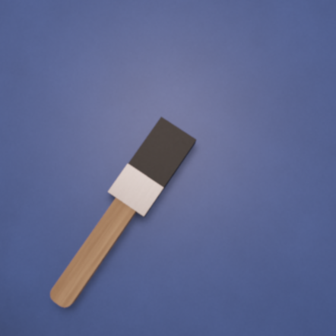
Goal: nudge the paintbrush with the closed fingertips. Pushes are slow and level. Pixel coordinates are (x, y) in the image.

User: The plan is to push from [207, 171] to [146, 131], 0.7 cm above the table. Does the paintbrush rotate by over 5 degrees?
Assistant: Yes.
